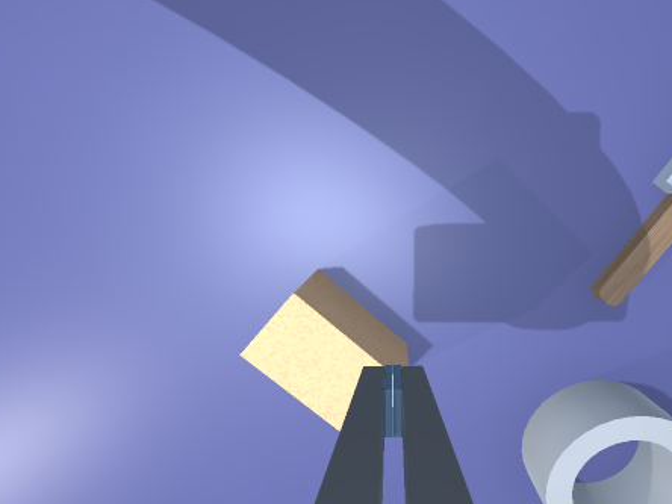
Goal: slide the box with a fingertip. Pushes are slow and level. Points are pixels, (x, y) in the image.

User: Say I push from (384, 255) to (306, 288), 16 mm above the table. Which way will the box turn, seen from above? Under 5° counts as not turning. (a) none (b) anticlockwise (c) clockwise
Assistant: b
